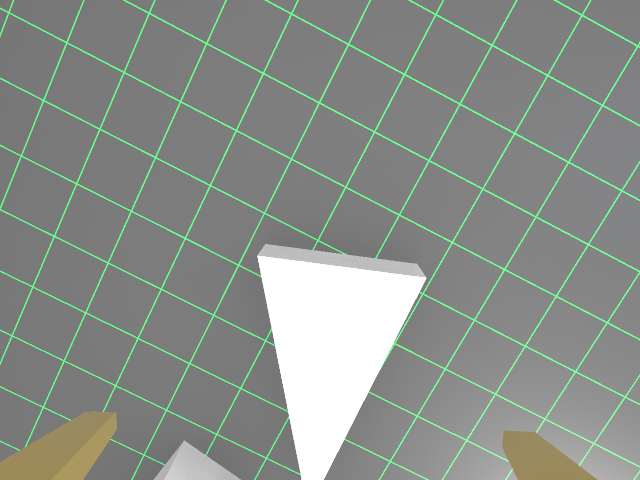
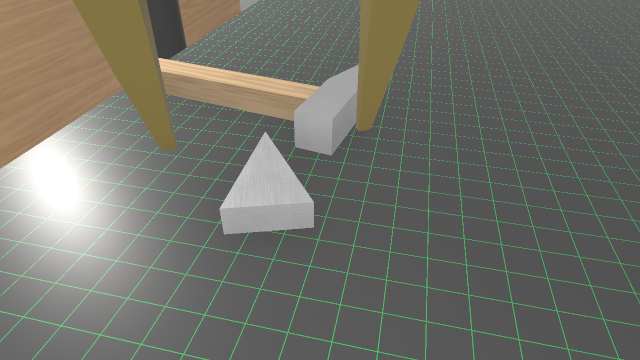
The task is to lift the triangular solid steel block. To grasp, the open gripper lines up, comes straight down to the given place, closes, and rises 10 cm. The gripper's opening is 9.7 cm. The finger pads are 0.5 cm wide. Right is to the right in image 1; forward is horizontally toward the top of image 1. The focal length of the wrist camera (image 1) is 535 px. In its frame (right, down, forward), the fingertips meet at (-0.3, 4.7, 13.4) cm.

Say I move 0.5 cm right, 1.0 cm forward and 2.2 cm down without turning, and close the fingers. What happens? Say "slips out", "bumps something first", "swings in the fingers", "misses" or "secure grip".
secure grip

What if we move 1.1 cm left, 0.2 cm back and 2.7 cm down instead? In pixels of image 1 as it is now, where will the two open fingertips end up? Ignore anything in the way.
(118, 380) and (438, 394)

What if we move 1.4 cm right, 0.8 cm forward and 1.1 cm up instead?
(154, 414) and (582, 433)

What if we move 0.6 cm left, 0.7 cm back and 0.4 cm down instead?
(104, 437) and (474, 455)

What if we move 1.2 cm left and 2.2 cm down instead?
(108, 381) and (438, 395)

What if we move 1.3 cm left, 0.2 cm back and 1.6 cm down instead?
(92, 398) and (436, 413)
